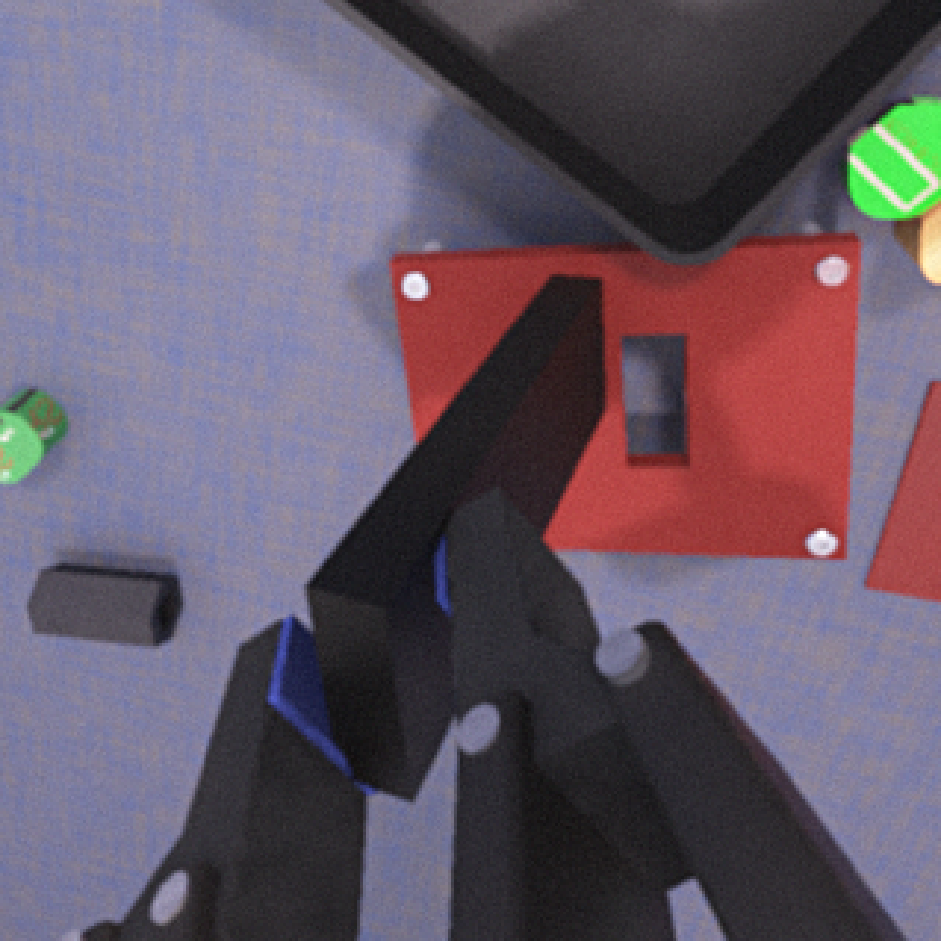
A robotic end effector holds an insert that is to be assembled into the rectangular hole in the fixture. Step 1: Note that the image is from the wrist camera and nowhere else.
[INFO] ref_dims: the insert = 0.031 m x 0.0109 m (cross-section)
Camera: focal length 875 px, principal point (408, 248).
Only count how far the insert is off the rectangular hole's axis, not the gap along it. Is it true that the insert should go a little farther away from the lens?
Yes
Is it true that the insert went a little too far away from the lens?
No
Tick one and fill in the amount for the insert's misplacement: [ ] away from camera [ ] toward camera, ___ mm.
Toward camera, 15.9 mm
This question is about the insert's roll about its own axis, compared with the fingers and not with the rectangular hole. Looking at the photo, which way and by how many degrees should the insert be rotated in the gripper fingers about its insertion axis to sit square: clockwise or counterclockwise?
counterclockwise, 34°
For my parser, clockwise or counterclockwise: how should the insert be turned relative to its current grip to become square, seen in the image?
counterclockwise
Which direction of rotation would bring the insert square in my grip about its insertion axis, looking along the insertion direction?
Counterclockwise
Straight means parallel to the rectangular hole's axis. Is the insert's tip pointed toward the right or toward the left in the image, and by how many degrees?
Toward the right, 14°
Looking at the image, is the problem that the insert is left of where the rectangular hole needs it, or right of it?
It's left of it.
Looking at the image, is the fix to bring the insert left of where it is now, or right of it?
The fix is to bring it right.
